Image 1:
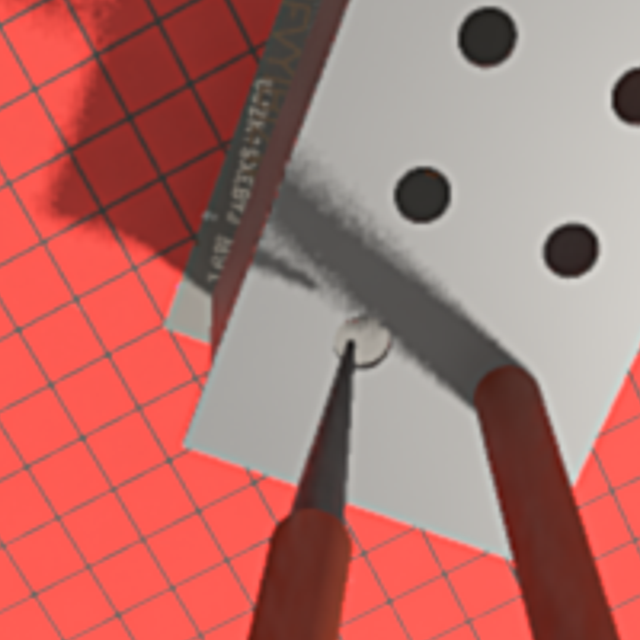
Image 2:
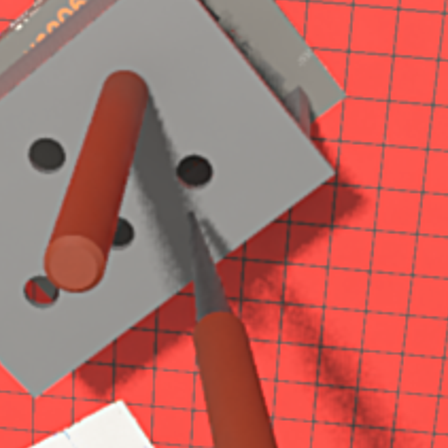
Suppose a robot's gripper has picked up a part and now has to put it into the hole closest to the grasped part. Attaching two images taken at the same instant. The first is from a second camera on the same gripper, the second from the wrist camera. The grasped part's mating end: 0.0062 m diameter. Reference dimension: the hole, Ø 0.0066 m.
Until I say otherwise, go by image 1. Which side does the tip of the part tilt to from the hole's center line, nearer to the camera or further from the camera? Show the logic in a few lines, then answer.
Tip at (350, 344)
50 mm back along its center line: (309, 552)
If it were straight, that would be at (373, 523)
The difference has a component of 21.8 px further from the camera
At about 9.8 px/mm, that's 21.8 / 9.8 = 2.2 mm
Its tail end leans asin(2.2 / 50) = 3° that way, so its tip points nearer to the camera
=> nearer

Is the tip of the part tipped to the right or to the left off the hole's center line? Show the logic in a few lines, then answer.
Tip at (350, 344)
50 mm back along its center line: (309, 552)
If it were straight, that would be at (373, 523)
The difference has a component of 67.5 px to the left
At about 10.65 px/mm, that's 67.5 / 10.65 = 6.3 mm
Its tail end leans asin(6.3 / 50) = 7° that way, so its tip points to the right
=> right

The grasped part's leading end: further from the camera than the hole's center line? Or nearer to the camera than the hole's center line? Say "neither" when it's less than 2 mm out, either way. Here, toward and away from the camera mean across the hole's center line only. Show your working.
Image 1: tip at (350, 344), hole at (362, 343)
Image 2: tip at (191, 214), hole at (194, 172)
Let g be the gap along the axis, d the offset away from image 1's camera, and s the offset to the right in image 1
s ≈ -1.3 mm
In image 1 it looks 0.0 mm out along the axis: 0.33 g + 0.94 d + 0.01 s = 0.0
In image 2 it looks 7.0 mm out along the axis: 0.33 g - 0.92 d - 0.21 s = 7.0
Solving: g = 10.3 mm, d = -3.6 mm
=> nearer

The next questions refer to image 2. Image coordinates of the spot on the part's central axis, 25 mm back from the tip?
(204, 271)

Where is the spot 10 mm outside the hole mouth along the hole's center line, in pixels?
(191, 192)

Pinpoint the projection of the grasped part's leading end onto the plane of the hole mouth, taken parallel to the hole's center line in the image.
(194, 193)

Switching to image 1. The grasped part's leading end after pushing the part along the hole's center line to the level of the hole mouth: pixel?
(346, 314)

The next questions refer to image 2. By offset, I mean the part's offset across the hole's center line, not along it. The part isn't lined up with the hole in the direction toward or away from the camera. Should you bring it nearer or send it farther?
Nearer
